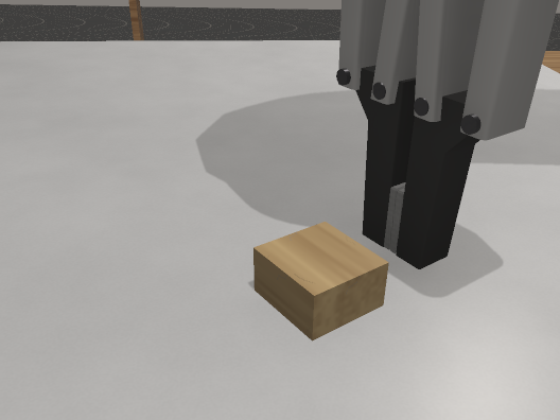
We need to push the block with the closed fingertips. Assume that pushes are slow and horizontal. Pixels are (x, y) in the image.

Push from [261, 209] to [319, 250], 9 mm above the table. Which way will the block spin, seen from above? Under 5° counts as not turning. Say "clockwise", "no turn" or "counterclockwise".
clockwise
